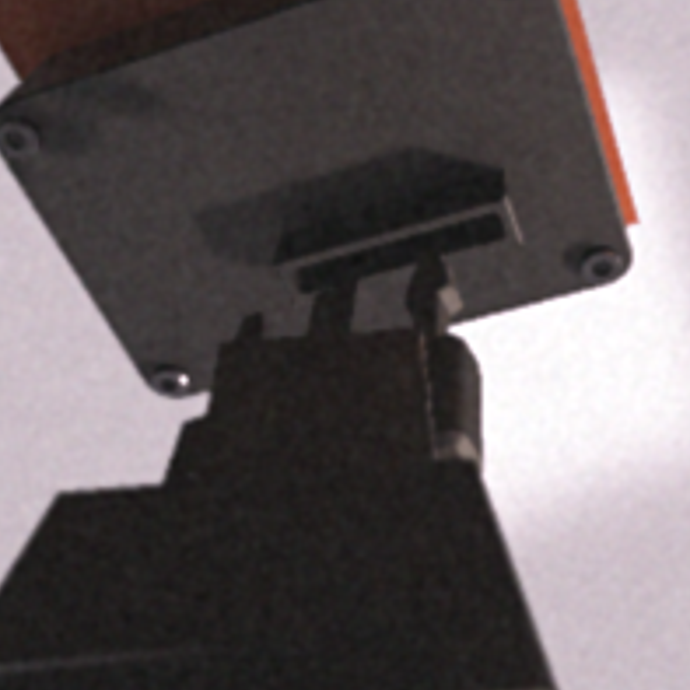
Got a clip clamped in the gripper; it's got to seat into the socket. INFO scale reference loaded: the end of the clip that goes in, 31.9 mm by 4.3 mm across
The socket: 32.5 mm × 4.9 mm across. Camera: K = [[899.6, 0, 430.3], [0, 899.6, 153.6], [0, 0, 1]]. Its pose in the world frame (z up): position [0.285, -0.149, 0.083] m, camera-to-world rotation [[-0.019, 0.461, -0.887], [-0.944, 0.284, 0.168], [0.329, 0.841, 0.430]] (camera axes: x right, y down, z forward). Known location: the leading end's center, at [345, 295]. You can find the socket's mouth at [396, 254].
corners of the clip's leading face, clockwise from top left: [241, 317], [439, 247], [453, 272], [257, 340]
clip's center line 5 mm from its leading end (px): [340, 321]
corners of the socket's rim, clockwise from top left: [287, 270], [498, 210], [508, 238], [300, 296]
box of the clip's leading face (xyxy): [241, 247, 453, 340]
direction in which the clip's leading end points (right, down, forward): [0.03, -0.51, 0.86]

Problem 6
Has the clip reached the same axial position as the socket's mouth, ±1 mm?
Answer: no
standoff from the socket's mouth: 15 mm
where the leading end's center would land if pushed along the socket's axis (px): [355, 234]
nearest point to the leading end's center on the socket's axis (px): [390, 317]

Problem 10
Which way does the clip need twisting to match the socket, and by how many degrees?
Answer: Clockwise, 6°

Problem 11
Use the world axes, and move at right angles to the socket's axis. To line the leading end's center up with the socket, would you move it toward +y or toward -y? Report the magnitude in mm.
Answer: 4 mm -y

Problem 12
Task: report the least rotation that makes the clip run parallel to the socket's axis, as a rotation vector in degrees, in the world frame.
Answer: [0, 3, -2]

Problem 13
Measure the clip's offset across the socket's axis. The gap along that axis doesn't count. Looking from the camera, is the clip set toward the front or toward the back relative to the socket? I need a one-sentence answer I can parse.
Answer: It is set toward the front.

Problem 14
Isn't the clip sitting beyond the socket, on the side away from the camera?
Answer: No

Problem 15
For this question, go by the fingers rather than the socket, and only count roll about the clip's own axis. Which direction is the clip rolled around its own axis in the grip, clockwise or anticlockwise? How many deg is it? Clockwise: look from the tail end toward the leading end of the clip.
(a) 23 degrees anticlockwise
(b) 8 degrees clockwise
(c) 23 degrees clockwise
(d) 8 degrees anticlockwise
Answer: a

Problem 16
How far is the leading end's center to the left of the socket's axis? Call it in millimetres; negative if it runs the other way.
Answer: 6

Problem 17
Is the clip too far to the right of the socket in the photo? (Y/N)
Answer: N

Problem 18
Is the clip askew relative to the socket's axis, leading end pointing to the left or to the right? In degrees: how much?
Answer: 0 degrees

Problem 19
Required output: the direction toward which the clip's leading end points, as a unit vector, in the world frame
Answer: [-1.00, -0.03, -0.05]
